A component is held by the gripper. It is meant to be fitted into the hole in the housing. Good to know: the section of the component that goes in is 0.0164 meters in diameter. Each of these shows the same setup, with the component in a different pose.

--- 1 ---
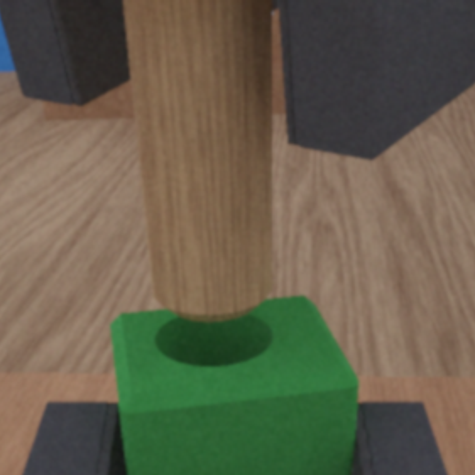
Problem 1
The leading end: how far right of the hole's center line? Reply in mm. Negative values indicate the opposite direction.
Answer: 0.1
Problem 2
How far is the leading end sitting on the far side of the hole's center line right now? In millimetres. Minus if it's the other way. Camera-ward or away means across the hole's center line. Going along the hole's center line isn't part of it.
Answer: 0.1
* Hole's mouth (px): (213, 336)

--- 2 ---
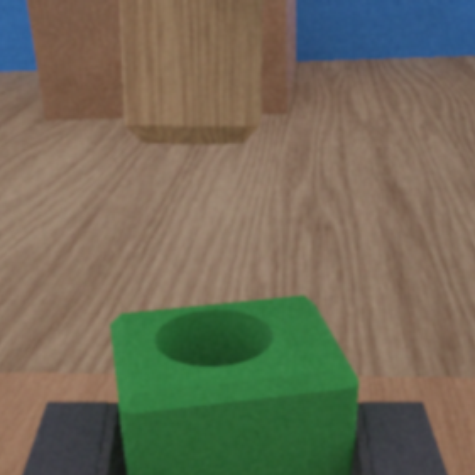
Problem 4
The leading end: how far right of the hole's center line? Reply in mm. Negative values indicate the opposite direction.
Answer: -1.5
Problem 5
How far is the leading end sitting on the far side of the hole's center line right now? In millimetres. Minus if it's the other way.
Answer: 0.7
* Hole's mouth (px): (213, 336)

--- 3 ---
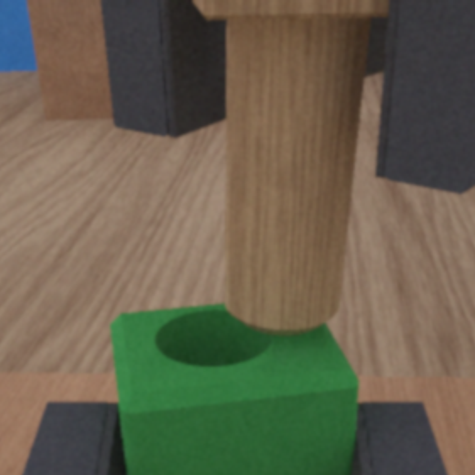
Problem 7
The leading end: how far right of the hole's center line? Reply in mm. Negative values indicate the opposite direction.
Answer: 9.6
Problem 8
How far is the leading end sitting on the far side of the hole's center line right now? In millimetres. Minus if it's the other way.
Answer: 3.9
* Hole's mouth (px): (213, 336)

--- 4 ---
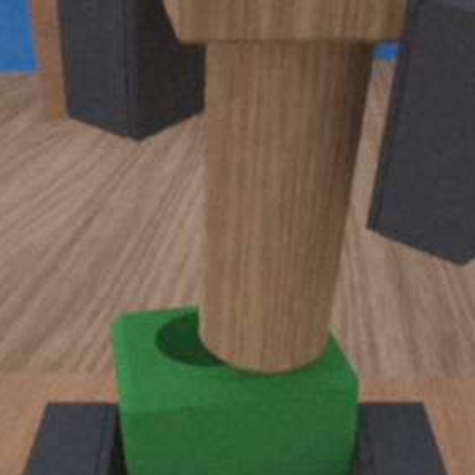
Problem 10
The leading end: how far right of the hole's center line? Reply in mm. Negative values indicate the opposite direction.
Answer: 6.5
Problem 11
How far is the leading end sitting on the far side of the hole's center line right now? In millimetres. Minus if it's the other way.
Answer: -9.2
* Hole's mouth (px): (213, 336)

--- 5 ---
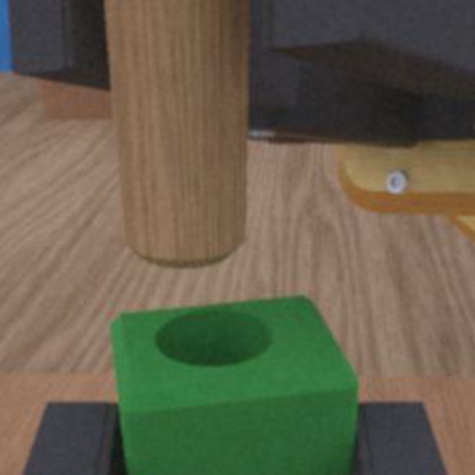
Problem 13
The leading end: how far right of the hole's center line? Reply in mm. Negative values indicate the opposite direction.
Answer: -3.3
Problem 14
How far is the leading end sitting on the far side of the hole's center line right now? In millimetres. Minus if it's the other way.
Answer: 2.7
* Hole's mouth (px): (213, 336)

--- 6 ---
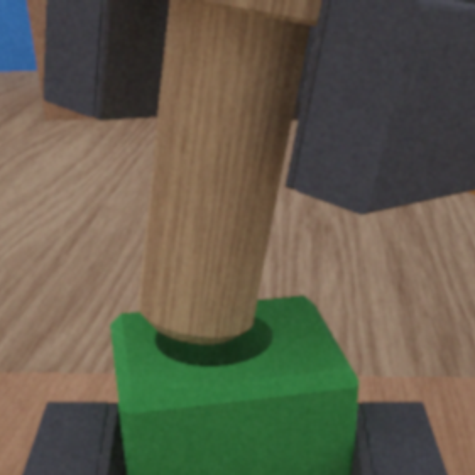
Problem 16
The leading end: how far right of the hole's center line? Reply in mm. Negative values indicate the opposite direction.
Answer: -2.8
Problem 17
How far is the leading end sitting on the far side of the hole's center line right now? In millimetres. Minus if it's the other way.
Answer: 1.3
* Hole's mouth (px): (213, 336)

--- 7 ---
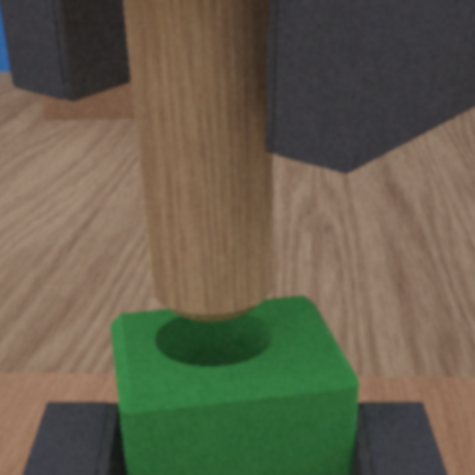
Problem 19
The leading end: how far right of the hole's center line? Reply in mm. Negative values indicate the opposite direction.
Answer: 0.1
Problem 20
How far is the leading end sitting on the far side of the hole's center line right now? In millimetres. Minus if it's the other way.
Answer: 0.0
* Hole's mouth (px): (213, 336)

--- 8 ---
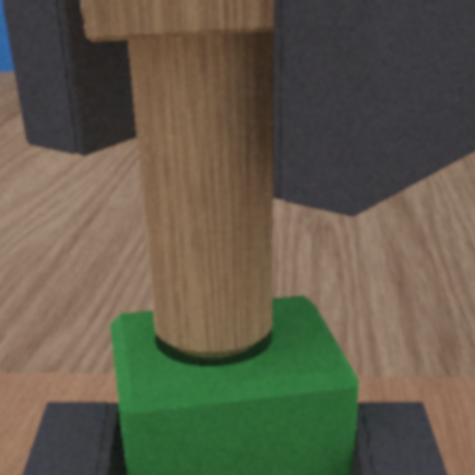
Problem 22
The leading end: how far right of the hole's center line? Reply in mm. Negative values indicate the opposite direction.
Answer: 0.0
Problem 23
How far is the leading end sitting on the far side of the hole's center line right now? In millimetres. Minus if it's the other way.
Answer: 0.0
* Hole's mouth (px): (213, 336)
